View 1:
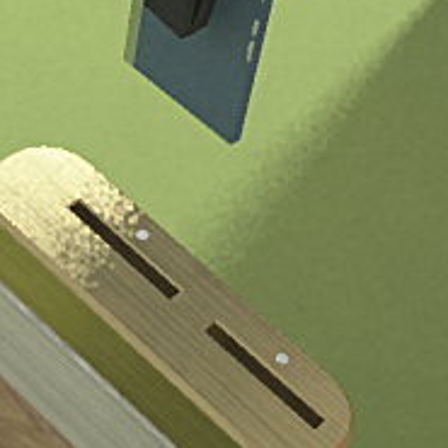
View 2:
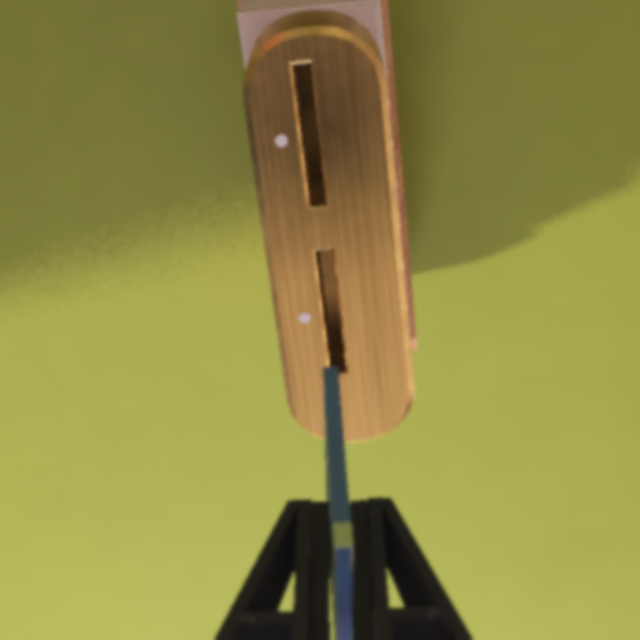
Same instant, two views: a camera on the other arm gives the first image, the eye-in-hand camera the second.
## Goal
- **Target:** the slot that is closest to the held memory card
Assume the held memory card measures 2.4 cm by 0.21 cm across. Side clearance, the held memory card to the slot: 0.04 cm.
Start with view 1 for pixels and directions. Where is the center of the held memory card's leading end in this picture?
(180, 99)

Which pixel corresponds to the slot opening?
(124, 247)

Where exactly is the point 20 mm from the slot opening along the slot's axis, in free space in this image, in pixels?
(152, 169)

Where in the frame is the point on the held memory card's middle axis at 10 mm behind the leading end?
(190, 47)

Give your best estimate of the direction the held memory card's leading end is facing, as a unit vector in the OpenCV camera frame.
[-0.13, 0.66, 0.74]

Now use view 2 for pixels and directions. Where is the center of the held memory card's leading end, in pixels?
(331, 432)

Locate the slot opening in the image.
(331, 314)

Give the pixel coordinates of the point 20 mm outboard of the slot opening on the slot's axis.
(331, 374)

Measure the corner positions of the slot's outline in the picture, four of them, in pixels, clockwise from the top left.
(315, 251), (332, 249), (346, 374), (330, 375)

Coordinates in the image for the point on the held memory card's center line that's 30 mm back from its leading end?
(343, 605)

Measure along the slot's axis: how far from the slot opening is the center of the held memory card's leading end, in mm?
36 mm

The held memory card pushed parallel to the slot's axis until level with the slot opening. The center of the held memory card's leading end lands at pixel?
(330, 312)

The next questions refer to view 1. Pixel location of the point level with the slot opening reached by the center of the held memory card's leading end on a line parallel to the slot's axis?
(126, 249)

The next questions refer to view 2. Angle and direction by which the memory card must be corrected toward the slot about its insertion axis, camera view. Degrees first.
5° counterclockwise

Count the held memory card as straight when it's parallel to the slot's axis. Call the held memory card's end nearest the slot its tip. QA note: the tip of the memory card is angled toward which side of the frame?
Left

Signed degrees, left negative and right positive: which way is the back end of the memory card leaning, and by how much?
+2°

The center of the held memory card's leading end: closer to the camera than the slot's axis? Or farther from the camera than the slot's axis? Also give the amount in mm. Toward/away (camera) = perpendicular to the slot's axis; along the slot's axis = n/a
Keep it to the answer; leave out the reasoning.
0 mm

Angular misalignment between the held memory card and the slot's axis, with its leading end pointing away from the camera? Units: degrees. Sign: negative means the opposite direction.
-7

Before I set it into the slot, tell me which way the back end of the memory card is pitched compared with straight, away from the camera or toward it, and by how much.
Away from the camera by 7°

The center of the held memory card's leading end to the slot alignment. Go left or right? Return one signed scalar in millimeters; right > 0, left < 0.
0
